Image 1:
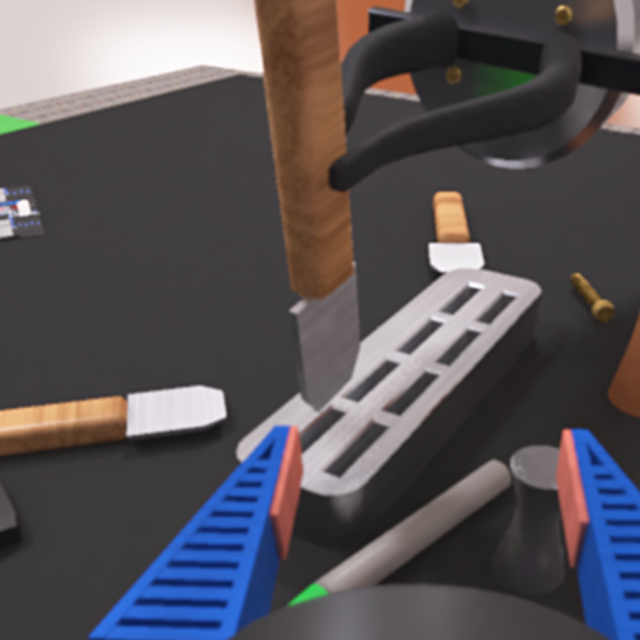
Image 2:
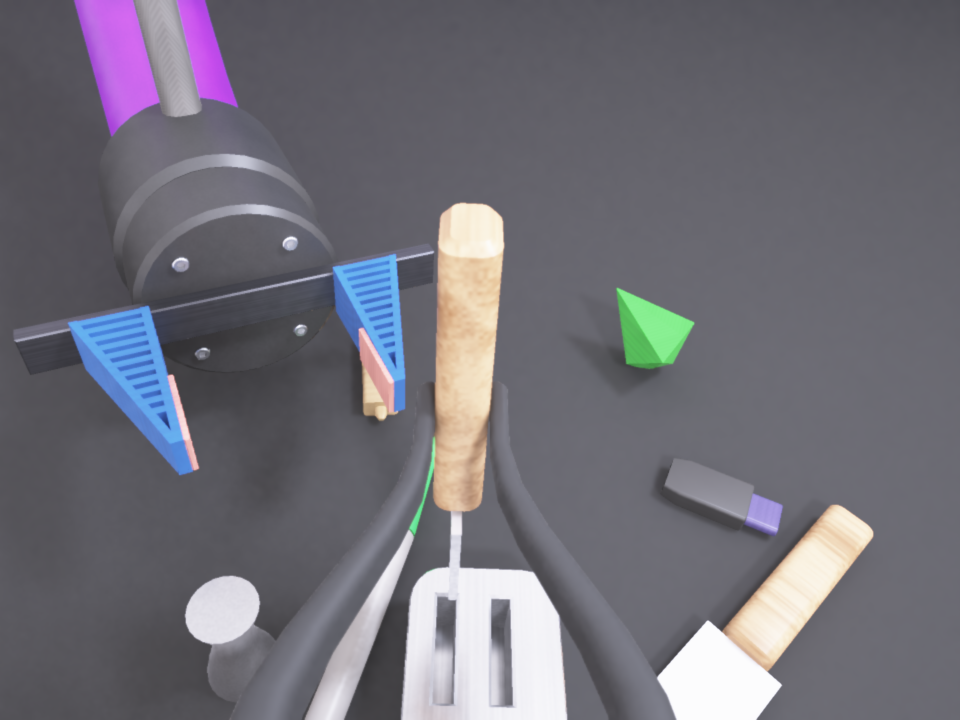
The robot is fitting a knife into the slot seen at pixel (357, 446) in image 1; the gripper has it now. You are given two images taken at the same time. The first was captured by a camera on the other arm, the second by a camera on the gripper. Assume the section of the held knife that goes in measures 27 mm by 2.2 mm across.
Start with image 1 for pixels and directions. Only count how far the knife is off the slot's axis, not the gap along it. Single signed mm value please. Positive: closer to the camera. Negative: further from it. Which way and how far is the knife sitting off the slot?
8
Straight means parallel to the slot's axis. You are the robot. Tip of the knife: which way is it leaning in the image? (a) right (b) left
a
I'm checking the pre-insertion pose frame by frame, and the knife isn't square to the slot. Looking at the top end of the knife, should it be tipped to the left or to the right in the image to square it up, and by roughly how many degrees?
To the right, about 2°
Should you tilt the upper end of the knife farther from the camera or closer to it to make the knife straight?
farther
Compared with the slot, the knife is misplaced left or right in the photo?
Left
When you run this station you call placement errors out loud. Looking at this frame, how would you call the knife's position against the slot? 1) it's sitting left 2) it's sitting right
1
